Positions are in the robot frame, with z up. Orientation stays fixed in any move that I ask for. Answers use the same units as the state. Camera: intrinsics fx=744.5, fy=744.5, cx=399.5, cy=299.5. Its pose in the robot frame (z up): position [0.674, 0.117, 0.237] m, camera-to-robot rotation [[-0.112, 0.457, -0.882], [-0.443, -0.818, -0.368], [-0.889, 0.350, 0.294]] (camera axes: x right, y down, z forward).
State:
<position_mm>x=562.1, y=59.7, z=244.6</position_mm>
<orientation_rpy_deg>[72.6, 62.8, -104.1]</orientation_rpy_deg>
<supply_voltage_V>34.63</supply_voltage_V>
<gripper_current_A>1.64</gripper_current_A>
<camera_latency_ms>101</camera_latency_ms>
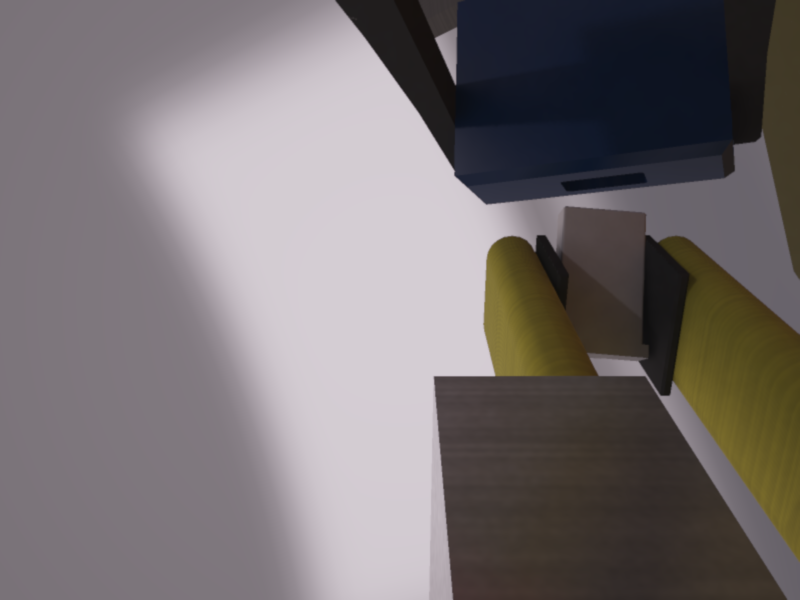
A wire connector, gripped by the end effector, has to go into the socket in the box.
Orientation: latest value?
[72.6, 62.8, -104.1]

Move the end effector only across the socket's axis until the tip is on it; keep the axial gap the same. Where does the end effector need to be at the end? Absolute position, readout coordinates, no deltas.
x=560.0, y=57.8, z=244.5

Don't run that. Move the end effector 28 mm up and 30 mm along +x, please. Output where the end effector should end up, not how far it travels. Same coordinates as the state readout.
x=592.1, y=59.7, z=272.6
